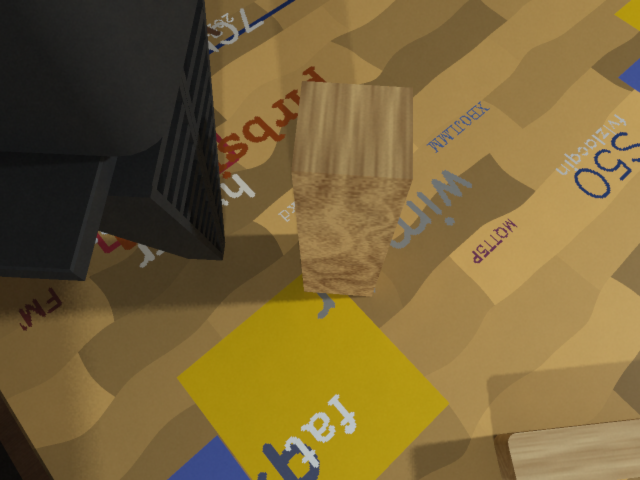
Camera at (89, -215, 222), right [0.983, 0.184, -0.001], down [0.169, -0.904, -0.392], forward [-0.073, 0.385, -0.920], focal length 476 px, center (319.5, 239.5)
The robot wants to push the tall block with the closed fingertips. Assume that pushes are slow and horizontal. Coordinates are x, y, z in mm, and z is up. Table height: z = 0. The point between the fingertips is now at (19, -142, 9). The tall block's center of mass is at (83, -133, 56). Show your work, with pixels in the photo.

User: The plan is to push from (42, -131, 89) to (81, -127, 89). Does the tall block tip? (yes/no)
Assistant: Center of mass: (345, 214)
Path: (230, 145) to (345, 152)
The push is 89 mm up, and the edge of the base is 17 mm past the center of mass.
Tipping takes table friction over about 0.2, and most tables have more.
Answer: yes
